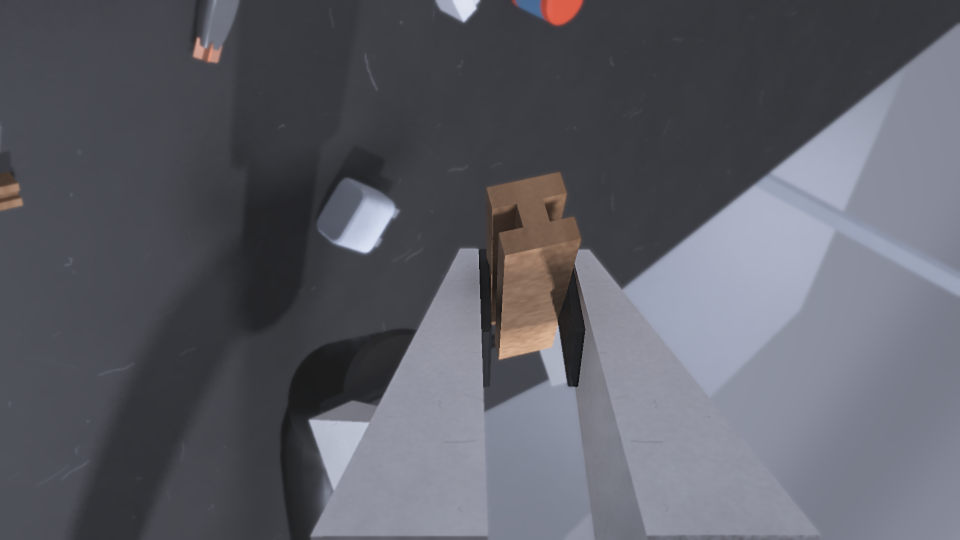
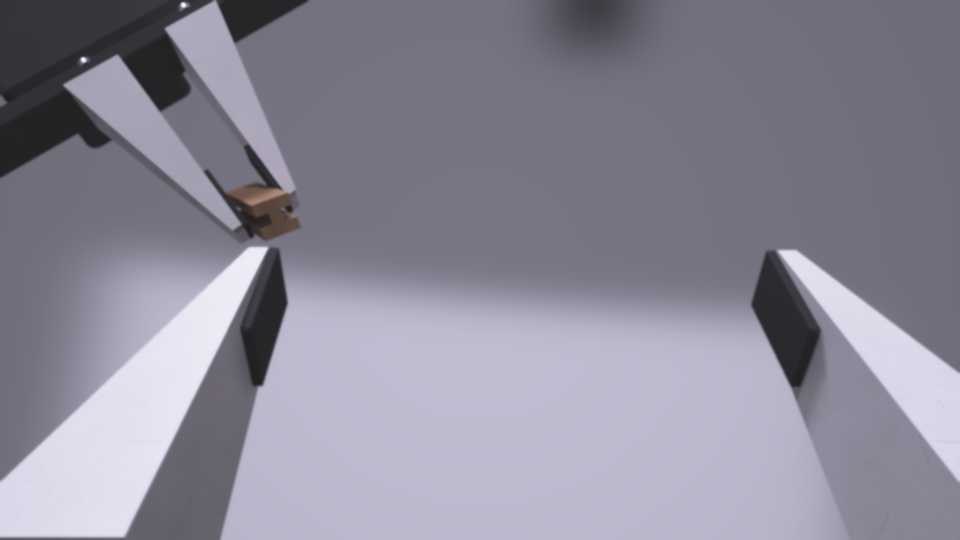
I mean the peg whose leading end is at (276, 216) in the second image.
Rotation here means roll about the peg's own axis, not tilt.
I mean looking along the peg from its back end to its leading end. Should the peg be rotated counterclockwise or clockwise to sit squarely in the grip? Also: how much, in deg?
clockwise, 13°
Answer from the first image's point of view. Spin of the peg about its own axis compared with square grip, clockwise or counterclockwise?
counterclockwise
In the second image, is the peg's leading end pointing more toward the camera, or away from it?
toward
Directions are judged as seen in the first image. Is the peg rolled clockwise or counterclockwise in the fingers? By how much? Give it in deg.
counterclockwise, 13°
